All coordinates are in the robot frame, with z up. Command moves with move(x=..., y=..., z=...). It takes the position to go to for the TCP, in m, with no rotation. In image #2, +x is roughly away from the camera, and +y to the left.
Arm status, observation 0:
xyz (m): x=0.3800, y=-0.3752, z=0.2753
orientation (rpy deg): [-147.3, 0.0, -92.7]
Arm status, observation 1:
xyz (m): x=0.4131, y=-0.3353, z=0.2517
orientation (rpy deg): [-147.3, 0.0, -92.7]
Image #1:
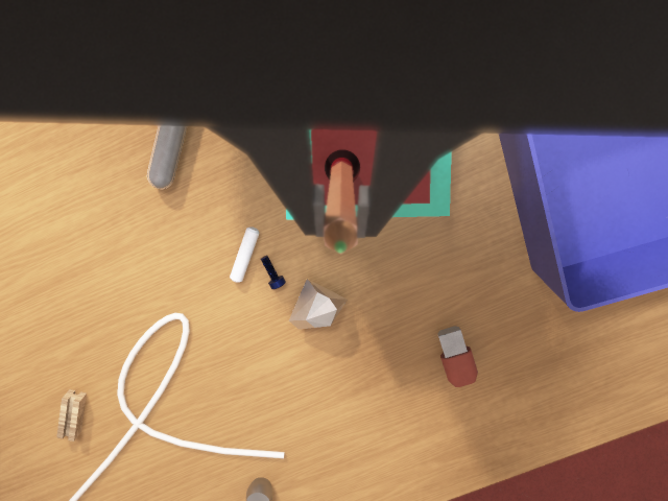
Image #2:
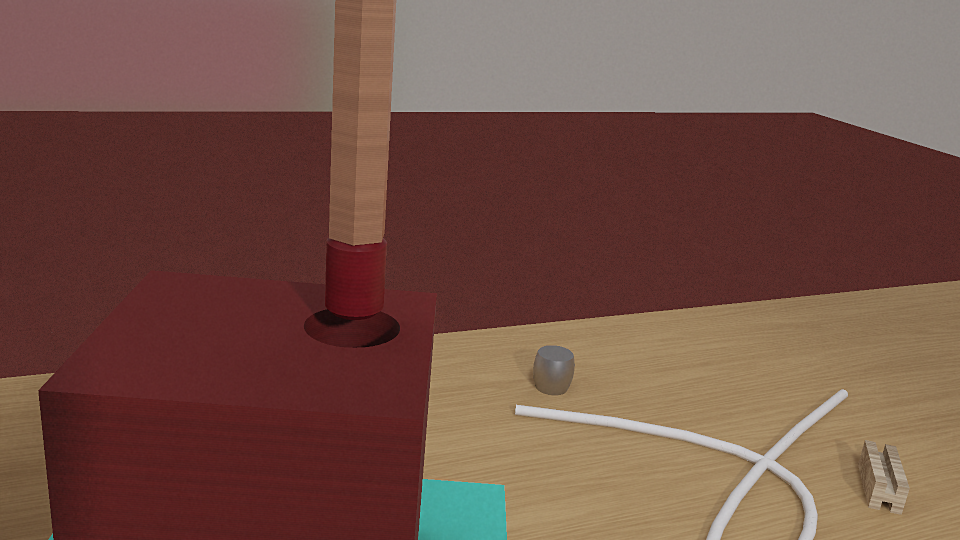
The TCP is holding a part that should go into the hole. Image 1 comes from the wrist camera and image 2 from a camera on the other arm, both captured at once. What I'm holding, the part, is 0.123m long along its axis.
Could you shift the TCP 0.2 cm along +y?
move(x=0.4131, y=-0.3333, z=0.2517)

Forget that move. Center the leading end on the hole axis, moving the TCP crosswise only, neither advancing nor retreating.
move(x=0.4133, y=-0.3351, z=0.2517)

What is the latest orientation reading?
[-147.3, 0.0, -92.7]
